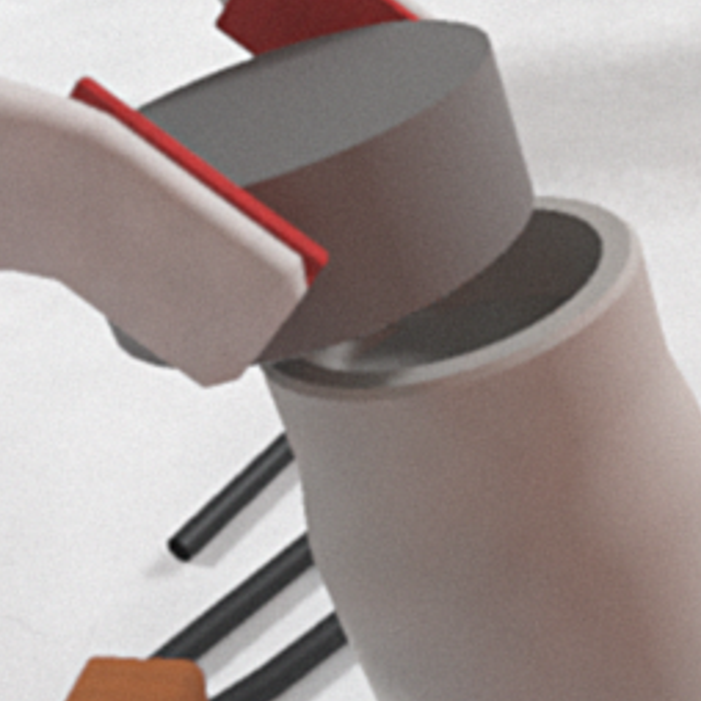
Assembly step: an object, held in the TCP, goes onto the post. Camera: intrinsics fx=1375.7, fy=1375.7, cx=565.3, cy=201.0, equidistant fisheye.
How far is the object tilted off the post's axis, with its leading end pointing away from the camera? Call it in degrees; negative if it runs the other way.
-0.2

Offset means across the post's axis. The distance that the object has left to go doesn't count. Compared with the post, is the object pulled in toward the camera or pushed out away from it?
Pushed out

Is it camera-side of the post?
No.

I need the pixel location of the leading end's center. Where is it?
[319, 253]

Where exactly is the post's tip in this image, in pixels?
[442, 282]

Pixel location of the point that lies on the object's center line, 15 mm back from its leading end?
[273, 122]

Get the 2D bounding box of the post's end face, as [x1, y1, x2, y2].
[261, 196, 629, 388]

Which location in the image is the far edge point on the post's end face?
[414, 218]

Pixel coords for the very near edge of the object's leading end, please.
[341, 345]

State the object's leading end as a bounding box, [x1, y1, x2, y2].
[113, 157, 534, 372]

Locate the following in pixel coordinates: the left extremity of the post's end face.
[260, 344]

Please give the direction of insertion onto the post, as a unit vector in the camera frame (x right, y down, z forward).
[0.24, 0.89, 0.38]

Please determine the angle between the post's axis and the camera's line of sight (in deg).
65.9 degrees

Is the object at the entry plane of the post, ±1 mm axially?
No

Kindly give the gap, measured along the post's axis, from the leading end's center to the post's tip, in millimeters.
6 mm

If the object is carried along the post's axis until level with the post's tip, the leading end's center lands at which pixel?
[336, 300]

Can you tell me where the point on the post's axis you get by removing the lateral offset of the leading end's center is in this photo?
[427, 233]
